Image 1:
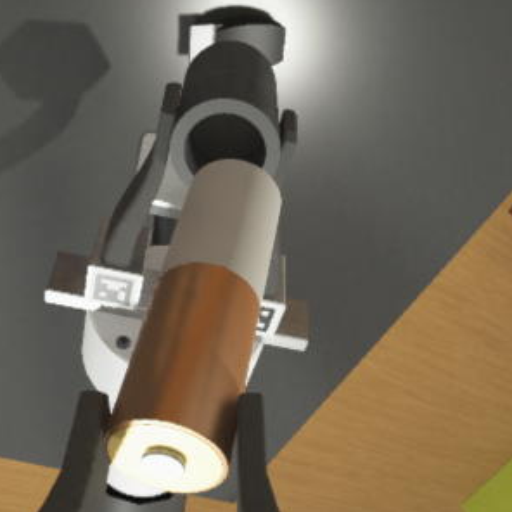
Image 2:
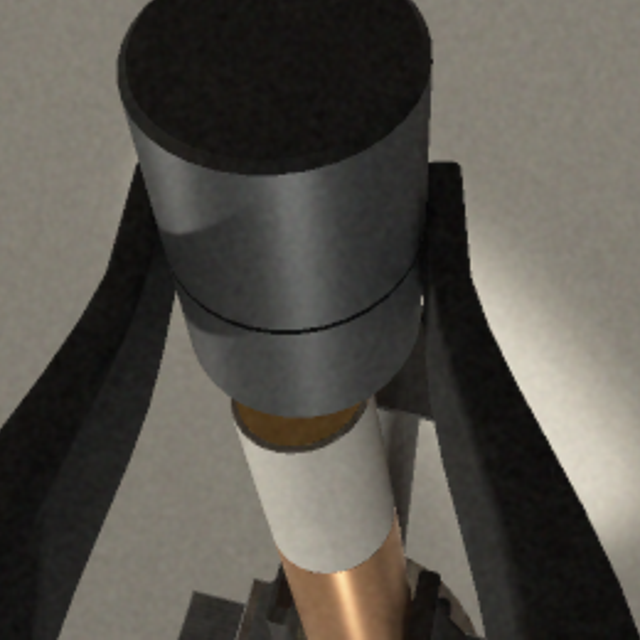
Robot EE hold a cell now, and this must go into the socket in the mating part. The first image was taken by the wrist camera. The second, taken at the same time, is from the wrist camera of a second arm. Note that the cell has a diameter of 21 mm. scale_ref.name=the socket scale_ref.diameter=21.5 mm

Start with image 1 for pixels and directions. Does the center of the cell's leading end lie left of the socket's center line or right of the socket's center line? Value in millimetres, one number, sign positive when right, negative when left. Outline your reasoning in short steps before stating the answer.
Leading end at [235, 198], socket at [225, 152]
Gap along the axis ≈ 28.5 mm
Pushed straight in, it lands at [237, 143]
Its miss has a component of 12.2 px right
Scale that way ≈ 3.86 px/mm
Offset = 12.2 / 3.86 = 3.2 mm
=> 3.2

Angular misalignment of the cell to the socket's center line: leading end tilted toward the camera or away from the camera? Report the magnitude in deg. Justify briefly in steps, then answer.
If it were straight, the cell would be seen about 29° from end-on
It's seen about 38° from end-on
Its back end leans 38 - 29 = 9° away from the camera, so its leading end points toward the camera
=> Toward, 9°

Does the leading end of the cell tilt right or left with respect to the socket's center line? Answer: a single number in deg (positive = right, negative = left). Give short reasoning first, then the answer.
Leading end at [235, 198]
50 mm back along its center line: [189, 365]
If it were straight, that would be at [228, 341]
The difference has a component of 36.9 px left
At about 5.68 px/mm, that's 36.9 / 5.68 = 6.5 mm
Its back end leans asin(6.5 / 50) = 7° that way, so its leading end points right
=> 7

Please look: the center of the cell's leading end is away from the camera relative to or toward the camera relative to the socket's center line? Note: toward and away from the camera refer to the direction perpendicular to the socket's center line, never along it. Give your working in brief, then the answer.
Leading end at [235, 198], socket at [225, 152]
Gap along the axis ≈ 28.5 mm
Pushed straight in, it lands at [237, 143]
Its miss has a component of 10.1 px toward the camera
Scale that way ≈ 3.61 px/mm
Offset = 10.1 / 3.61 = 2.8 mm
=> Toward
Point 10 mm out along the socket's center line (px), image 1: [223, 170]
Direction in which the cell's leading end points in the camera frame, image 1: [0.18, -0.73, 0.66]
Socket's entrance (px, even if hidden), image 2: [305, 306]
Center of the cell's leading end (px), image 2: [300, 387]
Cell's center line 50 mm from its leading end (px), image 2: [345, 559]
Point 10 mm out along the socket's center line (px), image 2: [310, 346]
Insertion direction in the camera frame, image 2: [-0.01, -0.69, -0.73]
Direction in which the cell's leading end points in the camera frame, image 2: [-0.11, -0.79, -0.60]
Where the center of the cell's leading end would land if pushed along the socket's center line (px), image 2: [286, 283]

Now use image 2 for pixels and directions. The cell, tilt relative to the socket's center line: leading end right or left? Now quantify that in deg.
Left, 4°

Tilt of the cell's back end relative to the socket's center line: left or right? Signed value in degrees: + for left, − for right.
-4
